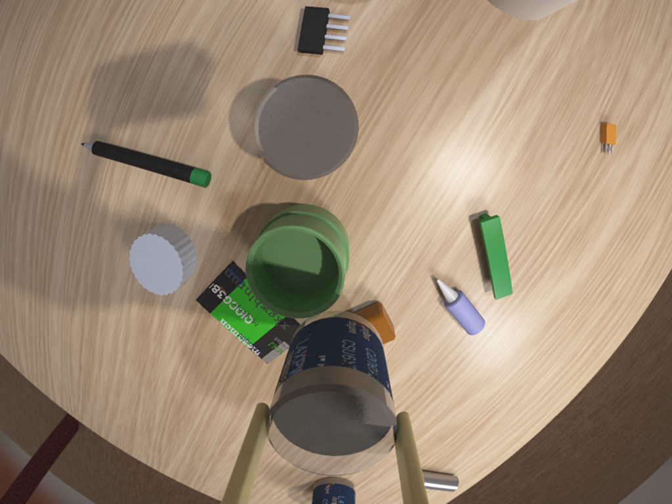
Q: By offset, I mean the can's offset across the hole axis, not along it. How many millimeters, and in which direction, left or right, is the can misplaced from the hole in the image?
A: 33.9 mm, right
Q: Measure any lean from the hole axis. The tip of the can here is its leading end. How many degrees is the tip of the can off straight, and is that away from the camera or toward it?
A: 6.0°, away from the camera
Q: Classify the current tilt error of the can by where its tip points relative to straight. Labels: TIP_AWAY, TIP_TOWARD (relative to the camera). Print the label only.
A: TIP_AWAY
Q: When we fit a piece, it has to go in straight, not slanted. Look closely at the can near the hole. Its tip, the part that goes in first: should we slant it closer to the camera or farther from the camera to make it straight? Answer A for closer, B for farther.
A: A
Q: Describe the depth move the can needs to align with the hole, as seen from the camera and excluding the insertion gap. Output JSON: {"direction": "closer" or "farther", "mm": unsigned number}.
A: {"direction": "closer", "mm": 29.3}
